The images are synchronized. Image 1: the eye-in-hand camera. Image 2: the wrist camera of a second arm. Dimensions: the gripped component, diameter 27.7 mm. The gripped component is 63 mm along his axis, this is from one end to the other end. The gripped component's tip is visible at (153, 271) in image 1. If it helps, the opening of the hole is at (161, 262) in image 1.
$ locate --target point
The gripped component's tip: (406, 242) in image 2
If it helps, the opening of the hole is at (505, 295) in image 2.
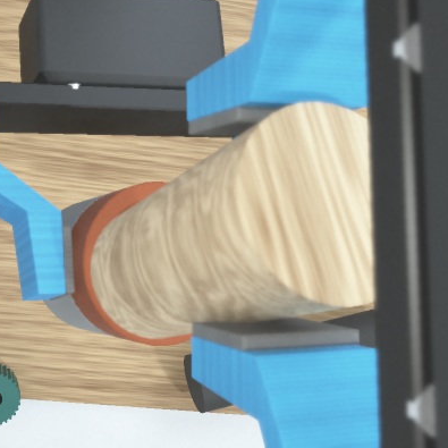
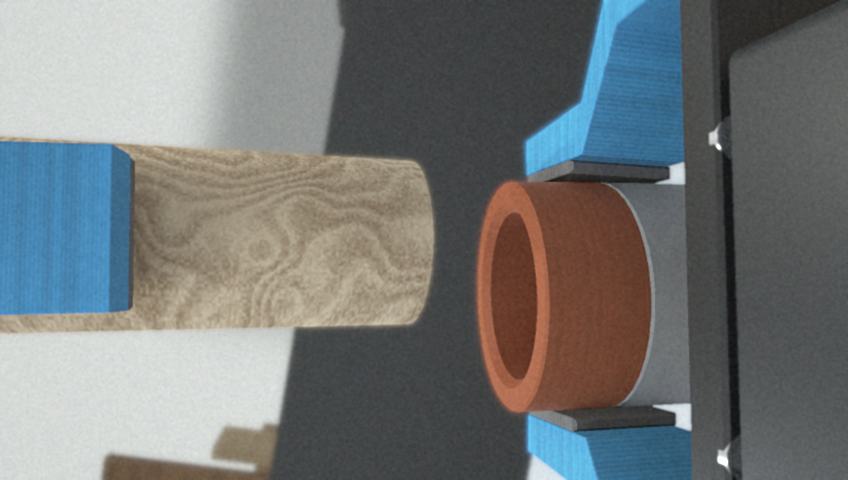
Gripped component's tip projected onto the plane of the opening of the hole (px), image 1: (125, 271)
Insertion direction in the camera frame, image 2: [0.98, 0.00, 0.18]
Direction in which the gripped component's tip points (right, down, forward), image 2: [0.95, 0.02, 0.32]
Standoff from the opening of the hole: 17 mm
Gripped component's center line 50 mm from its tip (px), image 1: (278, 221)
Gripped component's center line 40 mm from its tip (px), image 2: (152, 237)

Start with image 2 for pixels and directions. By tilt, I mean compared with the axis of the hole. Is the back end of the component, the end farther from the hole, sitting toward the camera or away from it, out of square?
Toward the camera

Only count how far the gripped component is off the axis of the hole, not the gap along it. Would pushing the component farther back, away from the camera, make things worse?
Yes

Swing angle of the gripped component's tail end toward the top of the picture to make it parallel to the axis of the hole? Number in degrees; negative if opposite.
-1

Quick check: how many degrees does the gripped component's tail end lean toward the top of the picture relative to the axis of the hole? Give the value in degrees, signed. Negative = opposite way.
1
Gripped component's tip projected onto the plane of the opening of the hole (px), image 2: (501, 242)
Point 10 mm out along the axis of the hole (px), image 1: (179, 261)
